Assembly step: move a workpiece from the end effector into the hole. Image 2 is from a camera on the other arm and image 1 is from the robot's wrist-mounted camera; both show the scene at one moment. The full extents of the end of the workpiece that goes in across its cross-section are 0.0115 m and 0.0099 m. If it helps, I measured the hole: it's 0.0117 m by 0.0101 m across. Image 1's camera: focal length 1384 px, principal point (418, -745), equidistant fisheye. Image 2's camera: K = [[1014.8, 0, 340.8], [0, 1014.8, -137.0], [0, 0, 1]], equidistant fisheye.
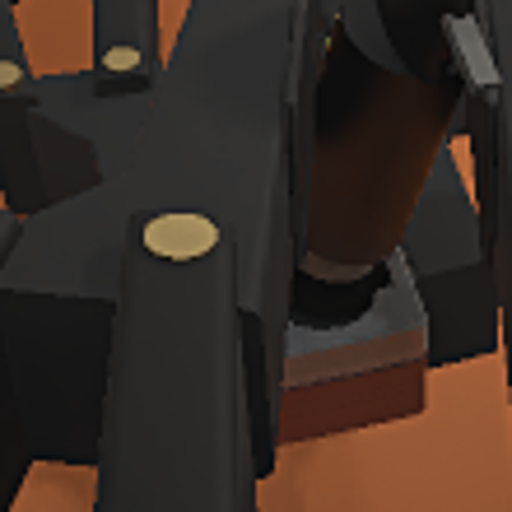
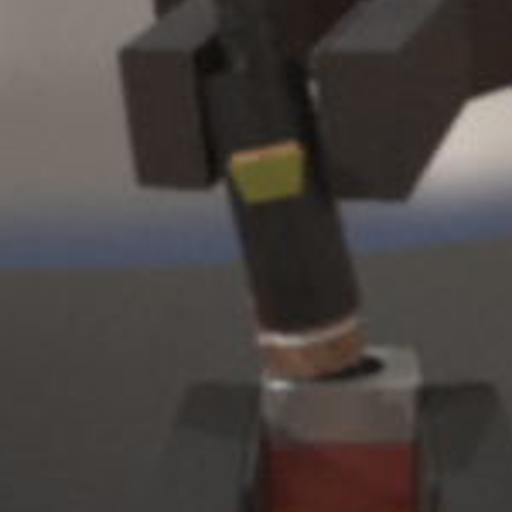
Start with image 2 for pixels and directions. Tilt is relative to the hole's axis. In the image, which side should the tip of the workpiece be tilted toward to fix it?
Left
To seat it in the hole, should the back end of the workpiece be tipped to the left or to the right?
right
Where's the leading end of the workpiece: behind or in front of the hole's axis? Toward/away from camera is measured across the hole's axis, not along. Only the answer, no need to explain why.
In front
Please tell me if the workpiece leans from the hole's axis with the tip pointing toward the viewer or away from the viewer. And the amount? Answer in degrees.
Toward, 1°
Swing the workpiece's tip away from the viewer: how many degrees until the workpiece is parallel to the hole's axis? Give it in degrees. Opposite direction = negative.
1
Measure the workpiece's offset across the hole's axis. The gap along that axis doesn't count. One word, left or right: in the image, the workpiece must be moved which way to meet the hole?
right
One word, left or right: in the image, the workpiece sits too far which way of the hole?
left
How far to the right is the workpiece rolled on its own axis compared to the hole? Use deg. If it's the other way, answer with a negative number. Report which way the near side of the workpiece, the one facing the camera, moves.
-2
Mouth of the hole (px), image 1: (322, 286)
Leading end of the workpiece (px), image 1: (331, 246)
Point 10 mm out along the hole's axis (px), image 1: (318, 238)
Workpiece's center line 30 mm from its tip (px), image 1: (395, 68)
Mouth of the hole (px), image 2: (341, 365)
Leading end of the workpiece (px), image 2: (323, 362)
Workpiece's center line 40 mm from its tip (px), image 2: (245, 36)
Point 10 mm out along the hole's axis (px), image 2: (341, 287)
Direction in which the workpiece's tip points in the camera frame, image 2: [0.23, 0.96, -0.18]
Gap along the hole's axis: 2 mm
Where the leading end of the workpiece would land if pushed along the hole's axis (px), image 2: (323, 374)
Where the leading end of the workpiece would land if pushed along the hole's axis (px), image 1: (332, 253)
